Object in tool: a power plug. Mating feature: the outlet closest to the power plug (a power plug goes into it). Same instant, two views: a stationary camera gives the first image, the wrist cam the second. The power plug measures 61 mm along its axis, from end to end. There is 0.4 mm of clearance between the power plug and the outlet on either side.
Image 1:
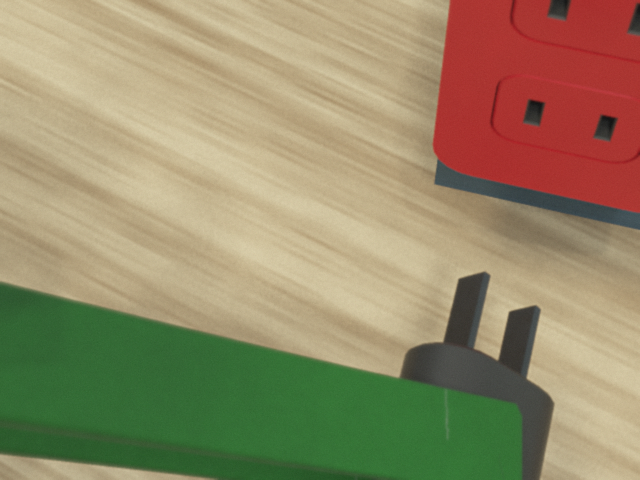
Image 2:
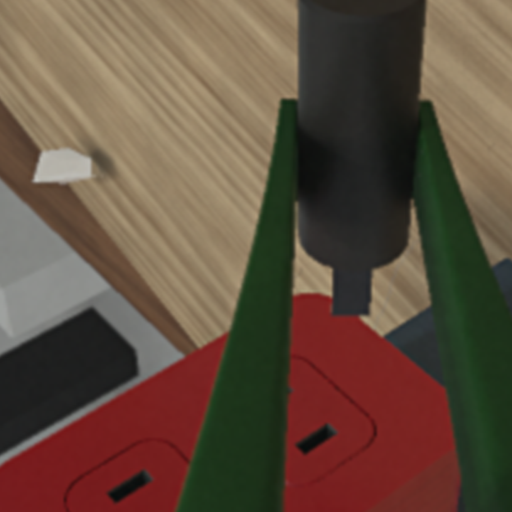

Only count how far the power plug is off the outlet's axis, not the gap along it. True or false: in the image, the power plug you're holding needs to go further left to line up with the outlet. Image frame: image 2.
True
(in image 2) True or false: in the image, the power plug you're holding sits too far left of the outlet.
False
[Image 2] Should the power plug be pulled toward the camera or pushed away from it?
pulled
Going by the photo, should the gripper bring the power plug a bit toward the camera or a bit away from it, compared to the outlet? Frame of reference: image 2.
A bit toward the camera, 1 mm.
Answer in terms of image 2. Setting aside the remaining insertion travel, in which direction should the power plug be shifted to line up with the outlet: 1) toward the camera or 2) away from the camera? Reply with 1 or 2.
1
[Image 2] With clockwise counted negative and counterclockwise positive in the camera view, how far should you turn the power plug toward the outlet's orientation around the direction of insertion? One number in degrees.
+40°
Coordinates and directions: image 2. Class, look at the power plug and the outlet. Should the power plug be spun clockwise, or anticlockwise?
anticlockwise
